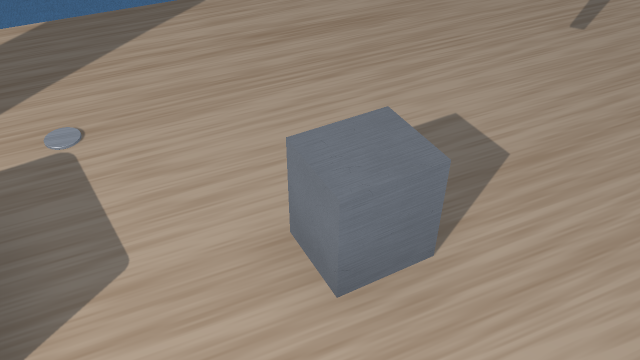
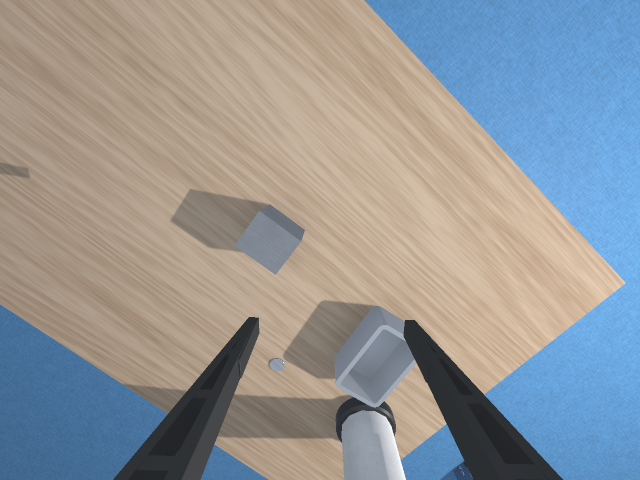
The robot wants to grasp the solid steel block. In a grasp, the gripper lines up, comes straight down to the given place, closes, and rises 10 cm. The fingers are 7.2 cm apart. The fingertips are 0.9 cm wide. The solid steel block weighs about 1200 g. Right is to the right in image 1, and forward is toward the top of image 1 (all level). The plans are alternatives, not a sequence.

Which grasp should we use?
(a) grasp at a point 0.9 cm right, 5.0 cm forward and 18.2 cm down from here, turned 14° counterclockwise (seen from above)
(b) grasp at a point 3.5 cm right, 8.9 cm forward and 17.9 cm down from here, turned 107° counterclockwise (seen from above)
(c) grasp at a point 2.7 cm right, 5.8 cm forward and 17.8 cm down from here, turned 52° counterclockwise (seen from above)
(c)

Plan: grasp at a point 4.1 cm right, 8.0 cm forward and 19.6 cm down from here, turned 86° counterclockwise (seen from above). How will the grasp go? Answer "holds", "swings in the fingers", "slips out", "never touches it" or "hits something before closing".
slips out

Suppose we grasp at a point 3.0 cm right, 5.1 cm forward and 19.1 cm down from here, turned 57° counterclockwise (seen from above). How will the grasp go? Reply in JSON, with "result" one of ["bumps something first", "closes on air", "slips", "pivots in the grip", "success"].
{"result": "success"}

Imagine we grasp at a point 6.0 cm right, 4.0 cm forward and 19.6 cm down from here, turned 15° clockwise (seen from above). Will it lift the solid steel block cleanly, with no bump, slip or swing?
No.

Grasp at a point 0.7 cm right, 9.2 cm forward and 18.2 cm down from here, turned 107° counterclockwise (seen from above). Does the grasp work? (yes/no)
no

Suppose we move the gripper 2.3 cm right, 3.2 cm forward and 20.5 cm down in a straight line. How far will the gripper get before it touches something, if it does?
About 16.1 cm
